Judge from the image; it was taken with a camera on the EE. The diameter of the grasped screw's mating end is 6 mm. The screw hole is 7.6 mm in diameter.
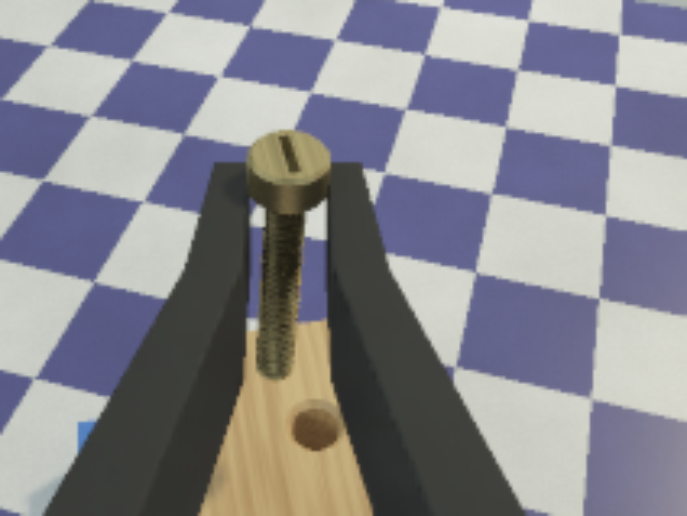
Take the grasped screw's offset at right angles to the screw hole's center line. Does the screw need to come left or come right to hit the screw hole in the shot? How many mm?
Right, 6.3 mm

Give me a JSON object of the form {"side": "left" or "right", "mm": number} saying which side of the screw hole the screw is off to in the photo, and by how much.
{"side": "left", "mm": 6.3}

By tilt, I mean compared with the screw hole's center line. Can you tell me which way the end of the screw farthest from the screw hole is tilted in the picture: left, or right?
Right

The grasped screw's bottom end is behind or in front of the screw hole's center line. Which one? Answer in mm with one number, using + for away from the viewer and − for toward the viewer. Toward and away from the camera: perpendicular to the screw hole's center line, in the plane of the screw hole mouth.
0.5

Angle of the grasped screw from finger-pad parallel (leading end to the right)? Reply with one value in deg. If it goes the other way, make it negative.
-3
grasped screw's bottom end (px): (274, 366)
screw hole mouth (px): (315, 424)
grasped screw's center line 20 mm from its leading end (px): (281, 267)
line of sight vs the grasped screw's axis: 41 degrees
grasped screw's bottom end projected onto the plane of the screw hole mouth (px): (275, 422)
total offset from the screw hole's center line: 6.3 mm
